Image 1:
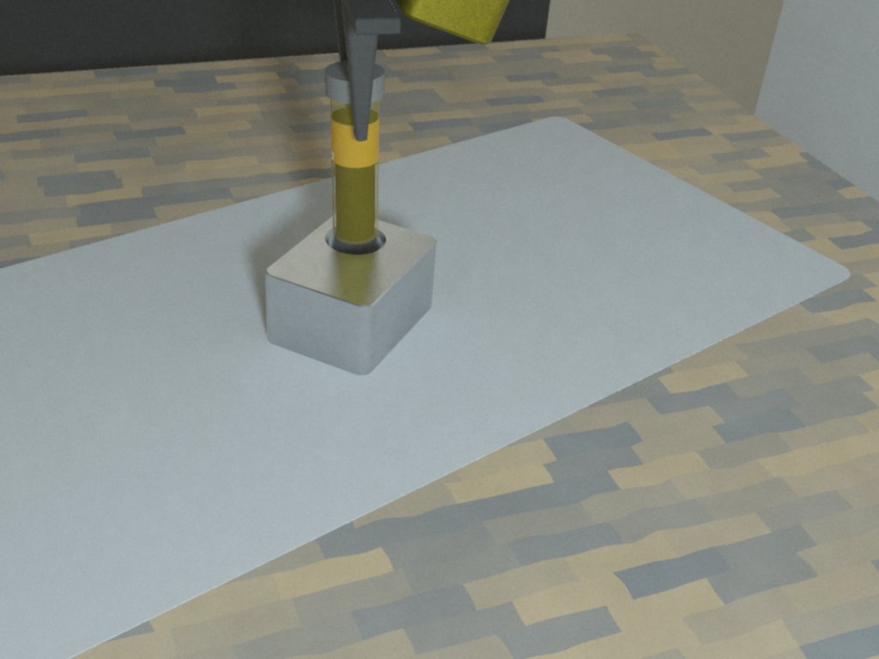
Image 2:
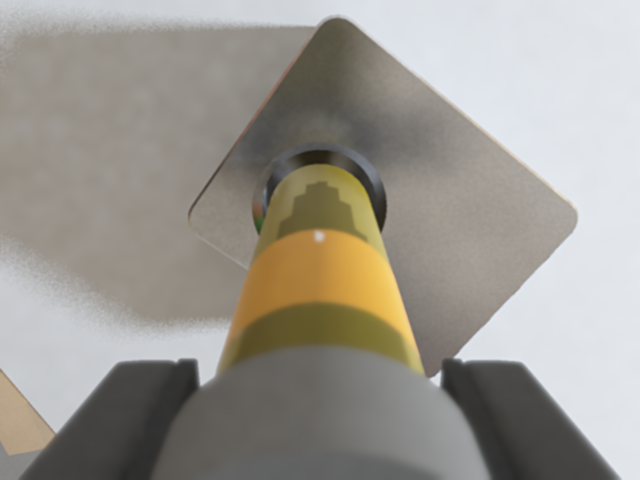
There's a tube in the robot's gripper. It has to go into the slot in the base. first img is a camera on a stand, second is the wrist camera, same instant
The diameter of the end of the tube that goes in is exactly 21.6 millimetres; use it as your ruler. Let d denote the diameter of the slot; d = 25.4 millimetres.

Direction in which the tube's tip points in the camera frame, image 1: [-0.04, 0.82, 0.57]
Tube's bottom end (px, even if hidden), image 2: (320, 213)
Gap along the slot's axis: 0.0023 m
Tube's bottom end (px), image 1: (355, 234)
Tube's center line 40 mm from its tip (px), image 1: (355, 157)
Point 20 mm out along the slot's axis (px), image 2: (322, 240)
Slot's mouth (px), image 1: (355, 238)

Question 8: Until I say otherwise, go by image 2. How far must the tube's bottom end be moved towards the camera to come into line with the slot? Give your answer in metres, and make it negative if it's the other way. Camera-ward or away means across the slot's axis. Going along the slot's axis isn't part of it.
0.0001
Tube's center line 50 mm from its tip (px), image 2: (320, 341)
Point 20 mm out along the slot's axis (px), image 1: (356, 201)
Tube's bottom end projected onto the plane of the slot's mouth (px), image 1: (355, 238)

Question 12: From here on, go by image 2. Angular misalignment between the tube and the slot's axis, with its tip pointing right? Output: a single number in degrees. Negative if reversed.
2

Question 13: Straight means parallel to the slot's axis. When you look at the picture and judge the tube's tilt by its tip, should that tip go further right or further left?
The tip should go further left.
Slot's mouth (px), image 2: (319, 209)

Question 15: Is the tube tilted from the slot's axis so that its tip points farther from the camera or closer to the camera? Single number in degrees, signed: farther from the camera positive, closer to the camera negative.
-2

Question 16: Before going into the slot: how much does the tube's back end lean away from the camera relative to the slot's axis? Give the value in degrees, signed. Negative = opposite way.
2
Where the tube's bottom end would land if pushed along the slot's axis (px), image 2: (319, 210)

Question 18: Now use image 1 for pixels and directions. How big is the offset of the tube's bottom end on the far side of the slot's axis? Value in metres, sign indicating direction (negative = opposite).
0.0000
